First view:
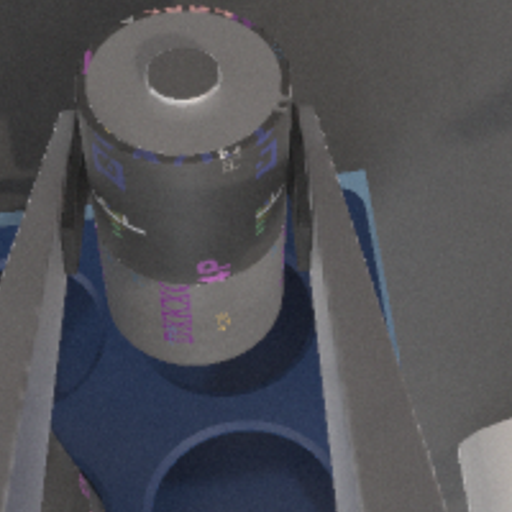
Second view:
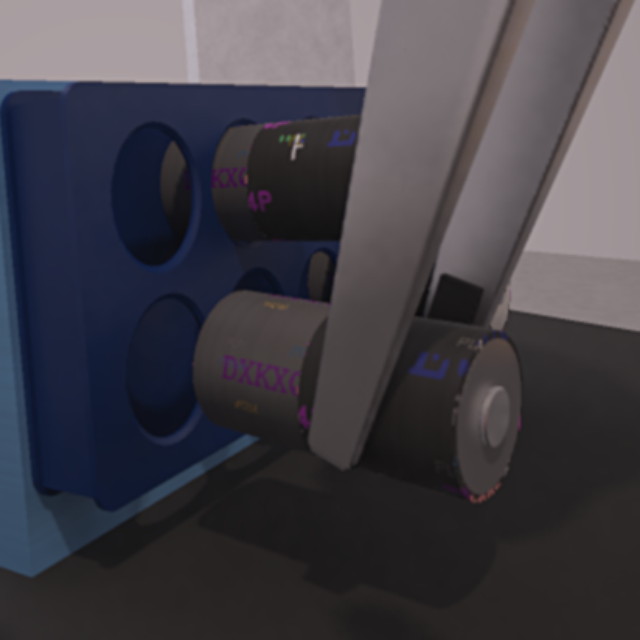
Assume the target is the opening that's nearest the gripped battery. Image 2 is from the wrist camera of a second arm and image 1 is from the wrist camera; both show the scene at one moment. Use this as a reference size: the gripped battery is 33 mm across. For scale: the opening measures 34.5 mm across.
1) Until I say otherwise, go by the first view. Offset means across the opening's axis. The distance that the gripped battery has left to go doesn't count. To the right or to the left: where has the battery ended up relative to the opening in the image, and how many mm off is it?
To the left, 4.6 mm
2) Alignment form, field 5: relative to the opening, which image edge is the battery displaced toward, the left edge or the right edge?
Left edge
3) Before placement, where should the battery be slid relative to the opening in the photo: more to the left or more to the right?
It should be slid more to the right.
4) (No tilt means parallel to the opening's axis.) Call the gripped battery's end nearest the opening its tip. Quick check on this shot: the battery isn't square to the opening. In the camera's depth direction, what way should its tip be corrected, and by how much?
Away from the camera, 3°
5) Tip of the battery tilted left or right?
Left
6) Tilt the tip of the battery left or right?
Right
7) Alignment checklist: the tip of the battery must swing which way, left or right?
right
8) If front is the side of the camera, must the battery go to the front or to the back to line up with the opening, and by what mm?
To the back, 2.0 mm.
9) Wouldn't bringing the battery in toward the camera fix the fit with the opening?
No
